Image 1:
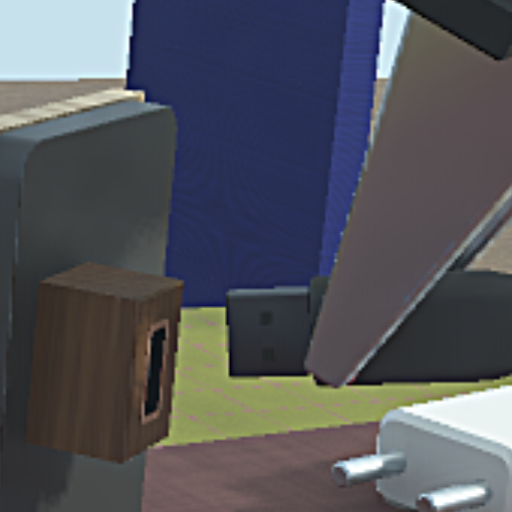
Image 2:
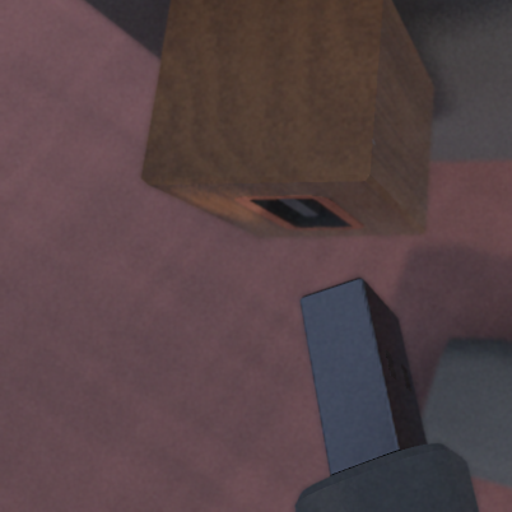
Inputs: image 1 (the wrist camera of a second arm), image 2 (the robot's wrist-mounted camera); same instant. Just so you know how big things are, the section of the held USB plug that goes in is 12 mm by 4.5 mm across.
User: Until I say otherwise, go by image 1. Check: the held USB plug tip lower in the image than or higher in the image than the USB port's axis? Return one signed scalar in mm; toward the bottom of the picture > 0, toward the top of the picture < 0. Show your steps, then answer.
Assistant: Tip at [228, 334], USB port at [154, 371]
Gap along the axis ≈ 8.2 mm
Pushed straight in, it lands at [175, 323]
Its miss has a component of 50.8 px toward the top of the picture
Scale that way ≈ 6.98 px/mm
Offset = 50.8 / 6.98 = 7.3 mm
Answer: -7.3
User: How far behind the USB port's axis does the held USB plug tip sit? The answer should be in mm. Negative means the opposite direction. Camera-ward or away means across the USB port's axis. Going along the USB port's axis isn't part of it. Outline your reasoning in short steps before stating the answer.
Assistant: Image 1: tip at [228, 334], USB port at [154, 371]
Image 2: tip at [352, 306], USB port at [305, 214]
Let g be the gap along the axis, d the offset away from image 1's camera, and s the offset downward in image 1
s ≈ -7.3 mm
In image 1 it looks 9.2 mm out along the axis: 0.93 g + 0.37 d = 9.2
In image 2 it looks 4.0 mm across the axis (right is positive): 1.0 d + 0.03 s = 4.0
Solving: g = 8.2 mm, d = 4.2 mm
Answer: 4.2
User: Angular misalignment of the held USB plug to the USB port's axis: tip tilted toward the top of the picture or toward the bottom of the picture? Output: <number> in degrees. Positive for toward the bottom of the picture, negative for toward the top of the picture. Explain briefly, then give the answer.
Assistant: Tip at [228, 334]
30 mm back along its center line: [441, 326]
If it were straight, that would be at [430, 373]
The difference has a component of 49.6 px toward the top of the picture
At about 7.2 px/mm, that's 49.6 / 7.2 = 6.9 mm
Its rear end leans asin(6.9 / 30) = 13° that way, so its tip points toward the bottom of the picture
Answer: 13
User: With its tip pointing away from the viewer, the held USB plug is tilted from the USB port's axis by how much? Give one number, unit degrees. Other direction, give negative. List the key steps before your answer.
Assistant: If it were straight, the held USB plug would be seen about 70° from end-on
It's seen about 85° from end-on
Its rear end leans 85 - 70 = 15° away from the viewer, so its tip points toward the viewer
Answer: -15
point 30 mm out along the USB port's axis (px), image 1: [354, 412]
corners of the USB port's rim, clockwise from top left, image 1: [151, 332], [166, 325], [157, 409], [143, 417]
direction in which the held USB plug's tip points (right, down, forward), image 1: [-0.99, 0.04, 0.16]
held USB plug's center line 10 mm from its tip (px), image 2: [380, 444]
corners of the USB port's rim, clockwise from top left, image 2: [247, 198], [313, 197], [354, 226], [297, 227]
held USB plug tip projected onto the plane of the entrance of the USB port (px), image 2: [361, 198]
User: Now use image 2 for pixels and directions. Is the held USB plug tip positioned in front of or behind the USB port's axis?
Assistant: in front
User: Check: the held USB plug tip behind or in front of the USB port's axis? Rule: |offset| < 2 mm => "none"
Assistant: in front
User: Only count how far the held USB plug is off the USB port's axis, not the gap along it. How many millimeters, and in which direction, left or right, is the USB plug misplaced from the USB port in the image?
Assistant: 4.2 mm, right
